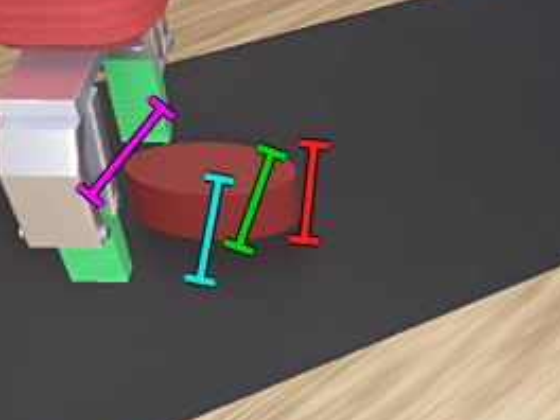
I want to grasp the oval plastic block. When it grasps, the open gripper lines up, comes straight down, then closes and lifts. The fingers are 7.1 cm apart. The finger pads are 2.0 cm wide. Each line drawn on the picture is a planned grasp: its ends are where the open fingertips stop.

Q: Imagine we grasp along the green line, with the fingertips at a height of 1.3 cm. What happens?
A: It's held firmly, and lifts cleanly.
